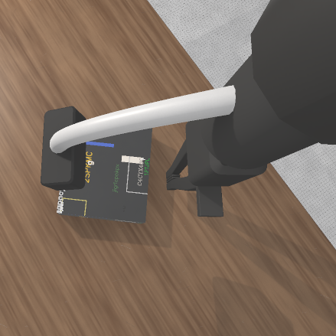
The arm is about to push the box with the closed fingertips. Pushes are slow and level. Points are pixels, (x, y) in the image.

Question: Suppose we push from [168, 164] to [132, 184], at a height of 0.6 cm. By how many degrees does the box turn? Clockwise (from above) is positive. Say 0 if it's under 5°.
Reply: 7

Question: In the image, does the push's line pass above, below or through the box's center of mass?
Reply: Below it

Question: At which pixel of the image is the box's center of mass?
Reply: [105, 171]

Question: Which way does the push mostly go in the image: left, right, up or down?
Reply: left
